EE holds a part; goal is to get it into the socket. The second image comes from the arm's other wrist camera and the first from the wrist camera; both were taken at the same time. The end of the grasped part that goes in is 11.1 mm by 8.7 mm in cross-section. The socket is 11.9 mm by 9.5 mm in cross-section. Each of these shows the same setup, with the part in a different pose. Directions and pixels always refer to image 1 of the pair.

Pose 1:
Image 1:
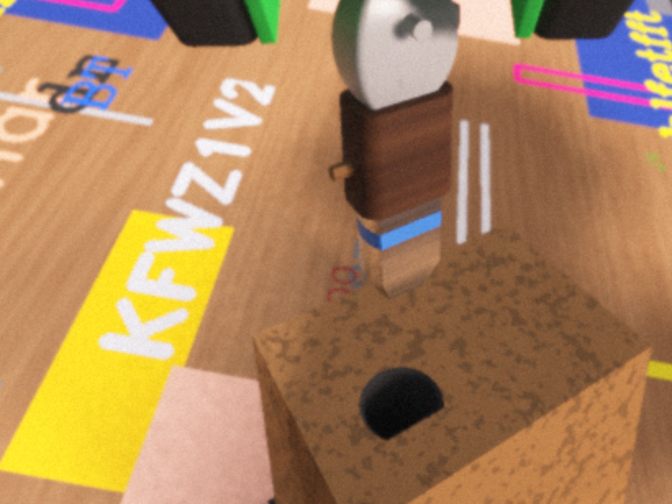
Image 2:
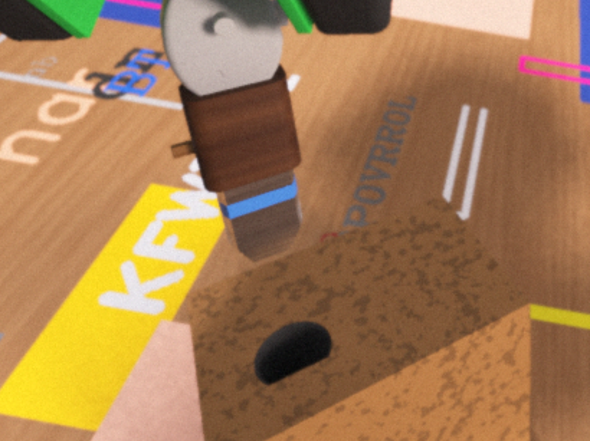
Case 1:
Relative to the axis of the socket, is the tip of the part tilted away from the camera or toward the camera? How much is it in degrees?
0 degrees

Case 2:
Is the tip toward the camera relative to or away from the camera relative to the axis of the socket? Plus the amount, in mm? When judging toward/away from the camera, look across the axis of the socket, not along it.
0 mm

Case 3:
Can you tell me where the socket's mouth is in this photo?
(401, 403)

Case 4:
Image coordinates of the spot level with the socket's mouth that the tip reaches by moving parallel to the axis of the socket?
(402, 404)

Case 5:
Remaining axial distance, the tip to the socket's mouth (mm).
24 mm

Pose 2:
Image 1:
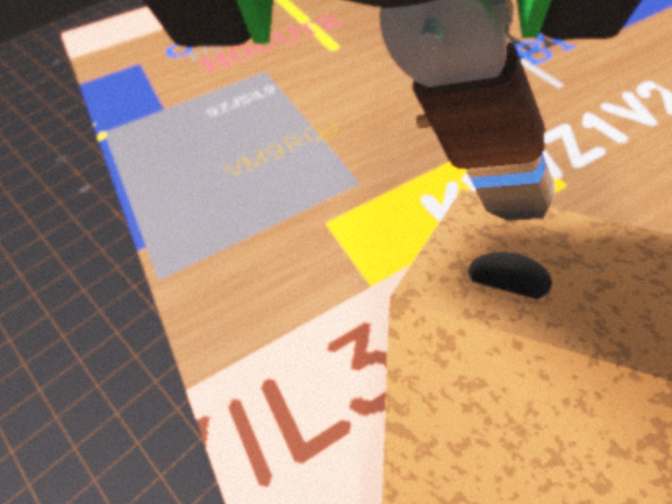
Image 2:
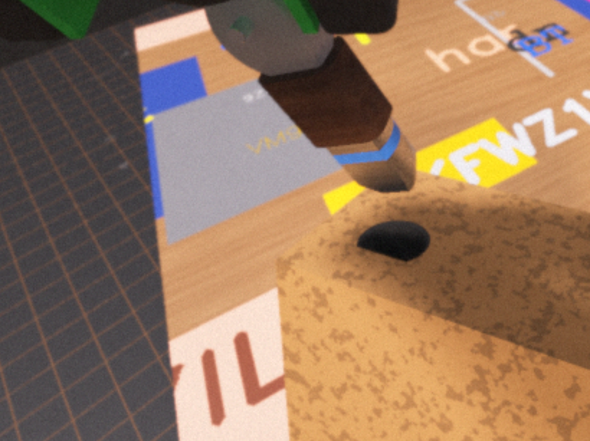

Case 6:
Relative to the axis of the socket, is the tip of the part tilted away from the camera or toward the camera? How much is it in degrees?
away, 27 degrees

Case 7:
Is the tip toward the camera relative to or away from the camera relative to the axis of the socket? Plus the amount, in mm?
toward, 1 mm

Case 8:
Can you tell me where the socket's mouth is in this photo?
(509, 275)

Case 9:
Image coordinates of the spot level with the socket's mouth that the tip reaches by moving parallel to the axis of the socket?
(518, 279)

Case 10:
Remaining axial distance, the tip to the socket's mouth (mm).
12 mm

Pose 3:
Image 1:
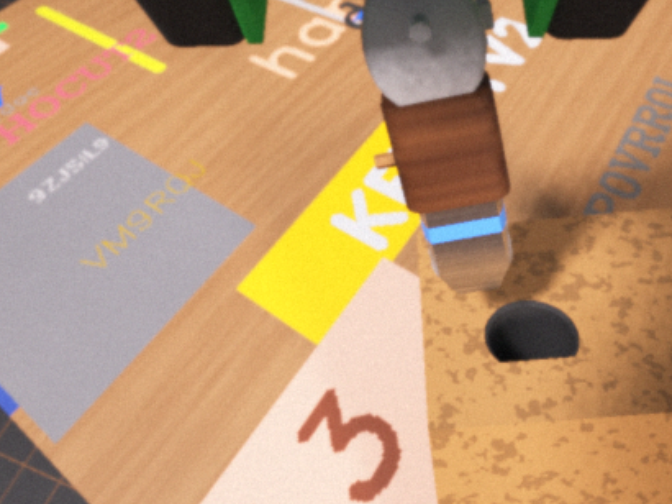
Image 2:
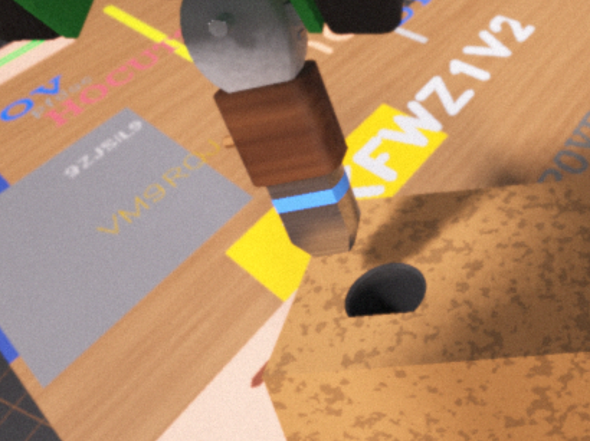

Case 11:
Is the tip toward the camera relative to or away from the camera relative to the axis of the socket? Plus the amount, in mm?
away, 1 mm

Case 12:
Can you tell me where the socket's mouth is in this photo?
(531, 335)

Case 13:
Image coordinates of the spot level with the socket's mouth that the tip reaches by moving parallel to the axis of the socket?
(480, 329)

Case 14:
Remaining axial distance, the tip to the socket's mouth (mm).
9 mm
